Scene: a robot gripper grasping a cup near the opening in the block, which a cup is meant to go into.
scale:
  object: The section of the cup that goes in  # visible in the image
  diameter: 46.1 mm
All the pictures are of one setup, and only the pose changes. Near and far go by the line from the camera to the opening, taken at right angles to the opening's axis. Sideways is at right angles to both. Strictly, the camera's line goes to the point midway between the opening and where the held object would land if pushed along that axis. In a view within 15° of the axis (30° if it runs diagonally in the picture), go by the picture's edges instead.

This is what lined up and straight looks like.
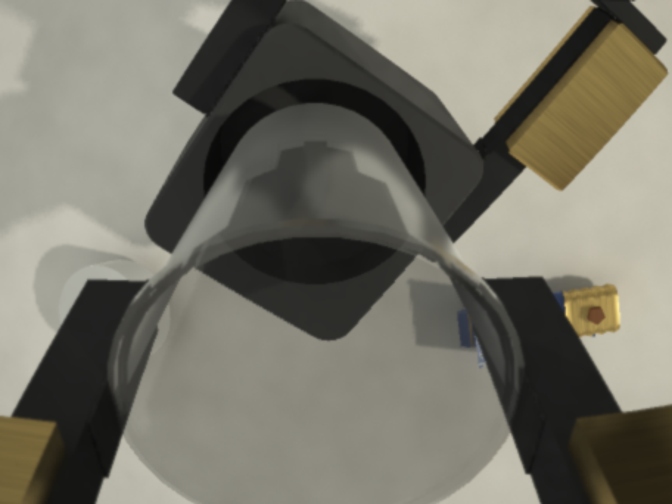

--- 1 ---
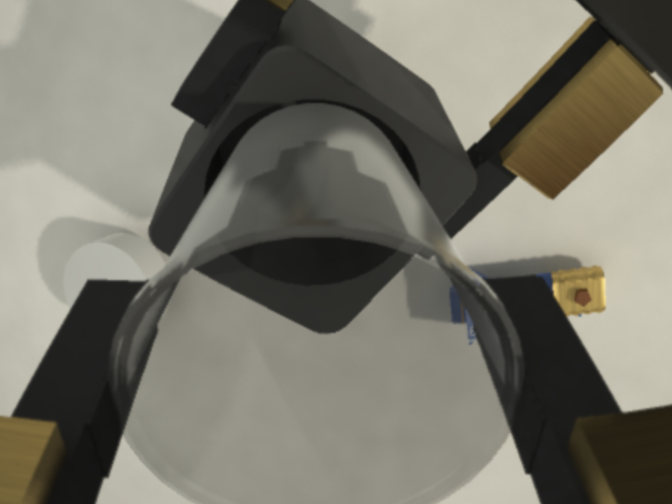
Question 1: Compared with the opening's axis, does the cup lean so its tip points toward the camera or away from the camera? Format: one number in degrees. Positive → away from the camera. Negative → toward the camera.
7
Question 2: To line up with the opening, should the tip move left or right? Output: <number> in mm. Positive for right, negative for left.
-1
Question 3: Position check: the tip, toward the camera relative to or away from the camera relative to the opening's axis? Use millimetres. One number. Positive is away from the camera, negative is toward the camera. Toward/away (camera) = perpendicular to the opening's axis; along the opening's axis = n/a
-5
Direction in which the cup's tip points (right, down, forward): [-0.02, -0.36, 0.93]

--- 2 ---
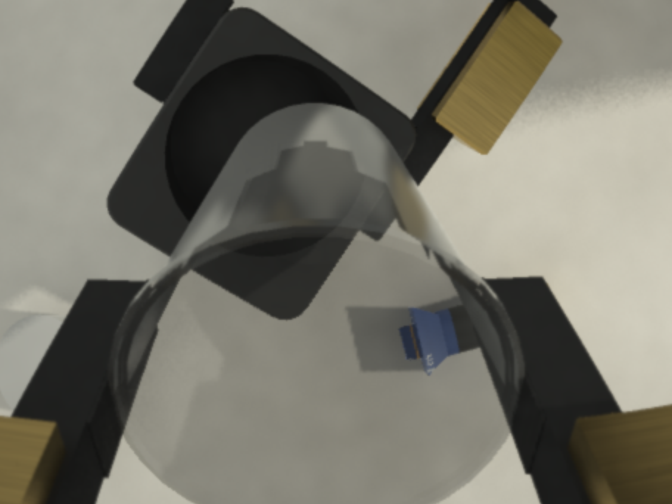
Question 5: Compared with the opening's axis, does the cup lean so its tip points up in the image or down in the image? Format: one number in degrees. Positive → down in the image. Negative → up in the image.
-14
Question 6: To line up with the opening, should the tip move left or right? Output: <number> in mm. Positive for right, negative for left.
-10
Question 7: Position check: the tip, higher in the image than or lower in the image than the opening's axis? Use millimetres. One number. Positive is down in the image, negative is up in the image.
7
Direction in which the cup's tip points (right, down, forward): [-0.02, -0.36, 0.93]

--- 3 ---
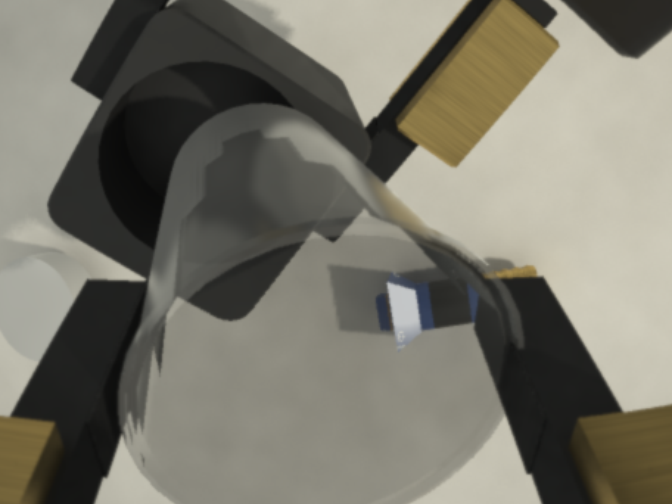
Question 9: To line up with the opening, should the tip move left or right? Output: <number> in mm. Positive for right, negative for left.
-15
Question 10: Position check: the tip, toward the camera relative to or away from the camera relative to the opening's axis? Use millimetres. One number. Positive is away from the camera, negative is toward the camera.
1
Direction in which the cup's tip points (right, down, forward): [-0.22, -0.35, 0.91]

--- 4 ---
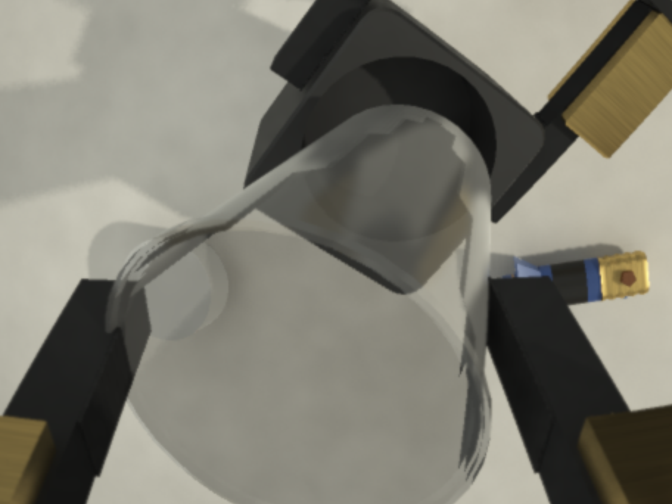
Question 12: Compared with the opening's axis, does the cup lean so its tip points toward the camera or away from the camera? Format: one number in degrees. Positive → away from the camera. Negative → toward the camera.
7
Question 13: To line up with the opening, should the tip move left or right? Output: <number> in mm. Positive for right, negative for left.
3
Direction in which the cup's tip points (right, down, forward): [0.32, -0.35, 0.88]

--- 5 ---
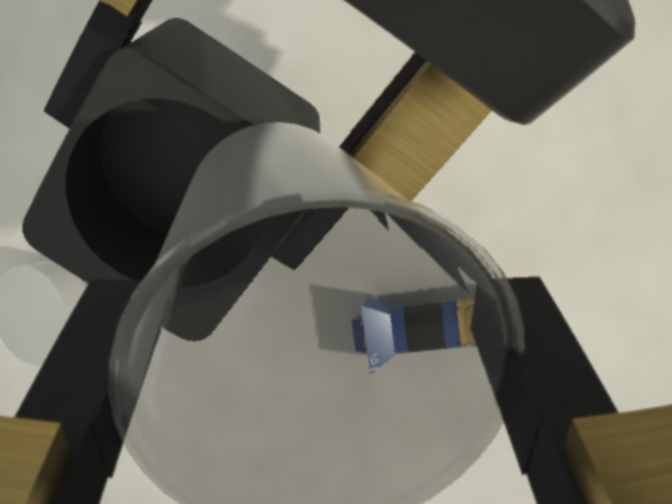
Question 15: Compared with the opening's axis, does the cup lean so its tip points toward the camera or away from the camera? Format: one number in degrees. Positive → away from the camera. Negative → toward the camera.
8
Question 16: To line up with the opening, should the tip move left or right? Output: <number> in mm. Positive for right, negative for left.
-30
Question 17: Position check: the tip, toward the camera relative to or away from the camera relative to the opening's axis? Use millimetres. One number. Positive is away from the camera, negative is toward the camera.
-13
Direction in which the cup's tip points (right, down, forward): [-0.16, -0.26, 0.95]

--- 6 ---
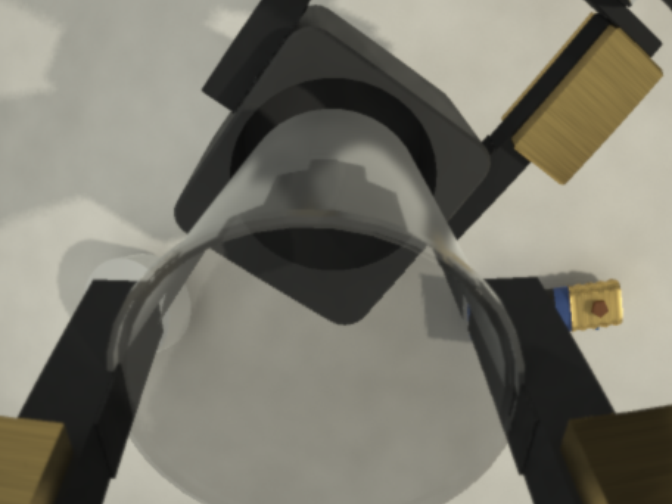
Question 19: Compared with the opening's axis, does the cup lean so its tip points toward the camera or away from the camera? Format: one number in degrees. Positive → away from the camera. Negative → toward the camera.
1
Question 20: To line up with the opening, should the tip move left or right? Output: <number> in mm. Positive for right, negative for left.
1
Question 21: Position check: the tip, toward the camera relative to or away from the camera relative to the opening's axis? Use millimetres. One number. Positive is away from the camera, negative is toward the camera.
-1
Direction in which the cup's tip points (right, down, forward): [0.04, -0.33, 0.94]
